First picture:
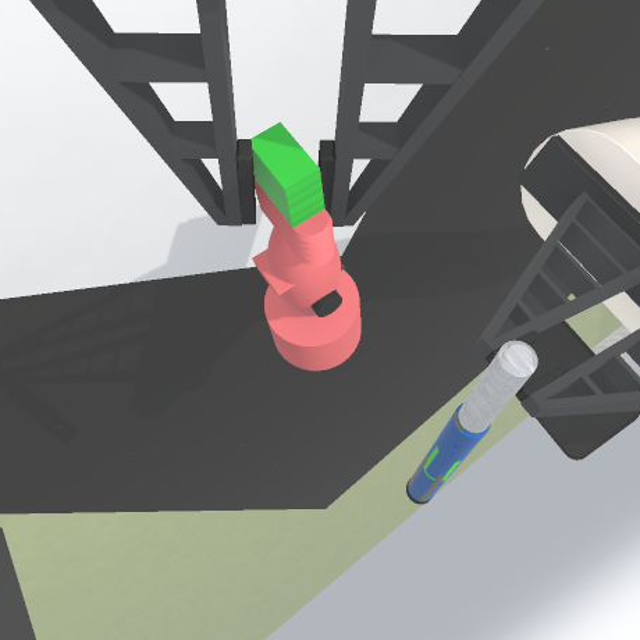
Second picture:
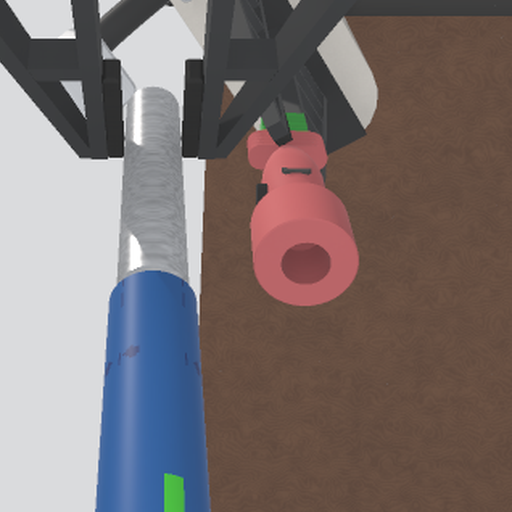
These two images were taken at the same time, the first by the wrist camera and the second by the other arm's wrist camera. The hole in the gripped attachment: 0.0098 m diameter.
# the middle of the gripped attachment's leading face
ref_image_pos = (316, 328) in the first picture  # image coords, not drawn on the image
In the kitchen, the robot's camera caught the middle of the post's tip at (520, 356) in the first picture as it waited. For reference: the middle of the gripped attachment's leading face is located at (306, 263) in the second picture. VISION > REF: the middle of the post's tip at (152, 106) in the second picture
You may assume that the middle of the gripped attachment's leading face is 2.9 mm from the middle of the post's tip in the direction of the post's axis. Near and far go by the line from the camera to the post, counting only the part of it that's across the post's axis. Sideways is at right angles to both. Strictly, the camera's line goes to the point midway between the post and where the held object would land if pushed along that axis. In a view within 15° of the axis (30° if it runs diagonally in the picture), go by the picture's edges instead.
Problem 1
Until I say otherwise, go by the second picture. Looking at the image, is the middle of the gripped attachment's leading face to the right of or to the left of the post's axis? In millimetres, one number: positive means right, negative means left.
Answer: +23.7
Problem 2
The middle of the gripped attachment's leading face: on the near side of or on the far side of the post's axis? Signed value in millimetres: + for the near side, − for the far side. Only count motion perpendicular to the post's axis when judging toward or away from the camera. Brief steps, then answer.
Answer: Leading end at (306, 263), post at (152, 106)
Gap along the axis ≈ 2.9 mm
Pushed straight on, it lands at (308, 273)
Its miss has a component of 186.7 px to the far side
Scale that way ≈ 4.48 px/mm
Offset = 186.7 / 4.48 = 41.7 mm
Final answer: -41.7
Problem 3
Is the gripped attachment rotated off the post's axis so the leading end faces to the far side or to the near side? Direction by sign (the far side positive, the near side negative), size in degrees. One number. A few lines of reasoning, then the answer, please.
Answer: Leading end at (306, 263)
50 mm back along its center line: (286, 153)
If it were straight, that would be at (275, 136)
The difference has a component of 18.0 px to the far side
At about 3.41 px/mm, that's 18.0 / 3.41 = 5.3 mm
Its tail end leans asin(5.3 / 50) = 6° that way, so its leading end points to the near side
Final answer: -6
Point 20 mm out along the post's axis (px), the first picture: (545, 321)
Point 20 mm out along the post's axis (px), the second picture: (152, 56)
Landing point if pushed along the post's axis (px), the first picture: (316, 333)
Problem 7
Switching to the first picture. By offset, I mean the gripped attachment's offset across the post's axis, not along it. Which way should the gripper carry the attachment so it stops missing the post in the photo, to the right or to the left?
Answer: It should carry it to the right.
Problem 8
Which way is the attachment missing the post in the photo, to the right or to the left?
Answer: It's missing it to the left.
